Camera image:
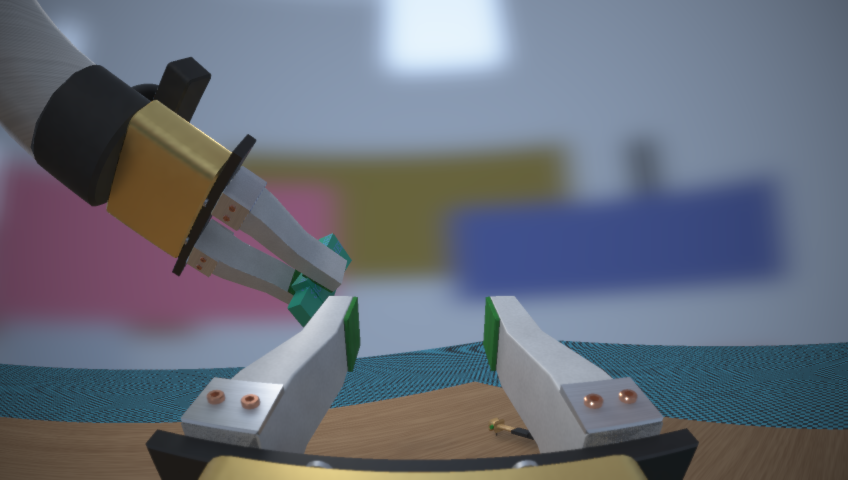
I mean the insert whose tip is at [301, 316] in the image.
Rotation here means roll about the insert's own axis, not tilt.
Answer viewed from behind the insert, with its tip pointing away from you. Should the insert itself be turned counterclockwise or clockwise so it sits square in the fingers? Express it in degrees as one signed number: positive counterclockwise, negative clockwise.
-20
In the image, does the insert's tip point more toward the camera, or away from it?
toward
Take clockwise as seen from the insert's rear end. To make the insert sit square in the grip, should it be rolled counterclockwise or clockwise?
clockwise
